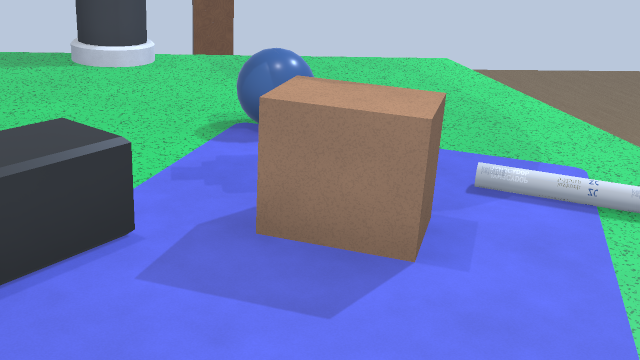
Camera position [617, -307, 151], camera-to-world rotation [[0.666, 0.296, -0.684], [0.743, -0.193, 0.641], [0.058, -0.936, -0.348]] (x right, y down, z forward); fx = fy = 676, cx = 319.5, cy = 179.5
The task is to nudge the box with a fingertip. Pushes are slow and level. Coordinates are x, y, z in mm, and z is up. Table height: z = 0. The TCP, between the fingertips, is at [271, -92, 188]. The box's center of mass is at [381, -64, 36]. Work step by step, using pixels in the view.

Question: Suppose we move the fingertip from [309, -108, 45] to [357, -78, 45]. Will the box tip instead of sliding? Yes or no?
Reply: Center of mass: [352, 162]
Path: [205, 125] to [302, 139]
The push is 45 mm up, and the edge of the base is 42 mm past the center of mass.
Tipping takes table friction over about 0.9, and most tables have less.
Answer: No
